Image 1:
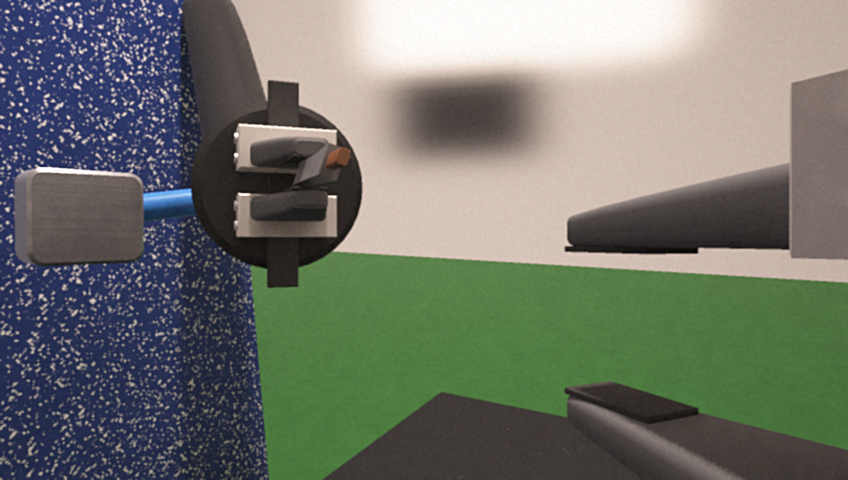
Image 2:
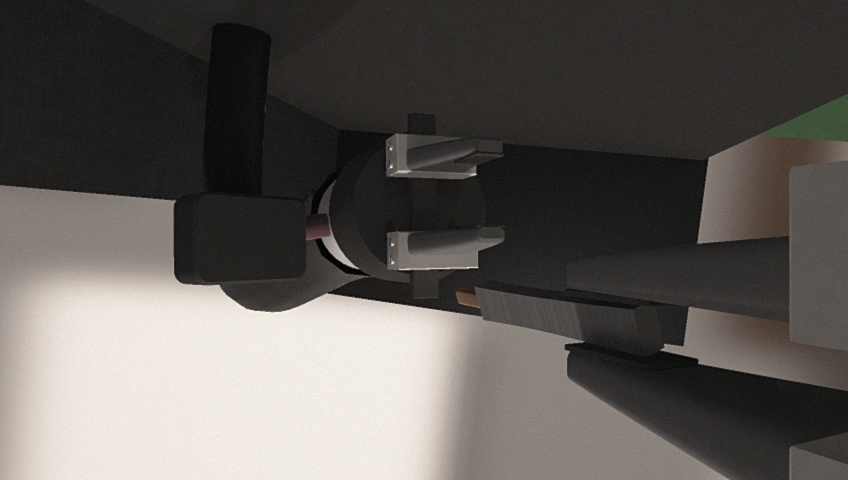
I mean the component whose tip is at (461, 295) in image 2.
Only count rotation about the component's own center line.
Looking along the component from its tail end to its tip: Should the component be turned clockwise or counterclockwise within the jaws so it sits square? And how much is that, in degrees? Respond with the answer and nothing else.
18° clockwise
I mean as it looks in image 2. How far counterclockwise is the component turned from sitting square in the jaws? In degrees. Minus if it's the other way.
18
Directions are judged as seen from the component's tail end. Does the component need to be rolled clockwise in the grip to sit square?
yes
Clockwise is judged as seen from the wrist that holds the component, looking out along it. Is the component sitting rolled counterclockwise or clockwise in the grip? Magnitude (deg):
18° counterclockwise
